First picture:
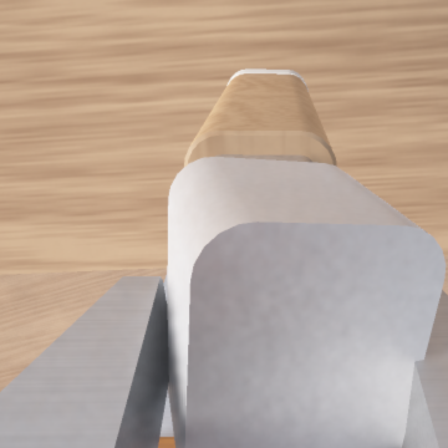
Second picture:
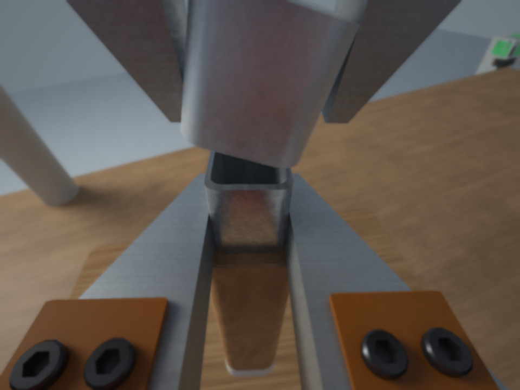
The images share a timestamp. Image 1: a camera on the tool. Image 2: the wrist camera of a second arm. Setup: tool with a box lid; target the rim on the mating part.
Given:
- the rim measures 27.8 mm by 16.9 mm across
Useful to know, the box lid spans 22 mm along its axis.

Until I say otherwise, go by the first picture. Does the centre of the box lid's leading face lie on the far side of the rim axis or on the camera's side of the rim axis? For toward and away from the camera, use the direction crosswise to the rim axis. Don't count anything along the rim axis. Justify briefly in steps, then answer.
The first picture: leading end at [258, 294], rim at [259, 293]
The second picture: leading end at [248, 118], rim at [248, 149]
Let g be the gap along the axis, d the offset away from the first picture's camera, and s the offset to the right in the first picture
s ≈ -0.2 mm
In the first picture it looks 0.1 mm out along the axis: 0.44 g + 0.9 d = 0.1
In the second picture it looks 6.6 mm out along the axis: 0.85 g - 0.52 d - 0.04 s = 6.6
Solving: g = 6.0 mm, d = -2.8 mm
Answer: Camera's side

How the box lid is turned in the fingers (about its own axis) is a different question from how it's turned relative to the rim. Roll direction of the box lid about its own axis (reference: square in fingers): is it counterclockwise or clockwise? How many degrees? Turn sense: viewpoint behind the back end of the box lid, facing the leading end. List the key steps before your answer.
Across its leading end, its midline runs from [167, 295] to [341, 293]
Square in the fingers, that would run from [167, 304] to [342, 285]
So it's rolled about 6° clockwise
Answer: 6° clockwise

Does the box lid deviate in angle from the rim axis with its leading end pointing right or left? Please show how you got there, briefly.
Leading end at [258, 294]
20 mm back along its center line: [303, 387]
If it were straight, that would be at [252, 391]
The difference has a component of 50.7 px right
At about 10.87 px/mm, that's 50.7 / 10.87 = 4.7 mm
Its back end leans asin(4.7 / 20) = 14° that way, so its leading end points left
Answer: Left

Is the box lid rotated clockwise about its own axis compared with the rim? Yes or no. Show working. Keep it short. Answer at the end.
Across its leading end, its midline runs from [167, 295] to [341, 293]
Matched to the rim, that would run from [167, 304] to [342, 285]
So it's rolled about 6° clockwise
Answer: Yes

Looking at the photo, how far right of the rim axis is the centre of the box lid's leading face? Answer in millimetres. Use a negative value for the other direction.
-0.2
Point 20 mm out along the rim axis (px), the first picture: [255, 378]
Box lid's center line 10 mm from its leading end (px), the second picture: [260, 69]
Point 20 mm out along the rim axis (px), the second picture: [248, 47]
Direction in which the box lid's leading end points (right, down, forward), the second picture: [-0.26, 0.72, 0.64]
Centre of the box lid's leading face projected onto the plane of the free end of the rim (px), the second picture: [248, 142]
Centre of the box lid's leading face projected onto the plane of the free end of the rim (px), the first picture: [259, 274]

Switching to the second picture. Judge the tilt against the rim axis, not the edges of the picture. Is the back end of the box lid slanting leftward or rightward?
It slants rightward.
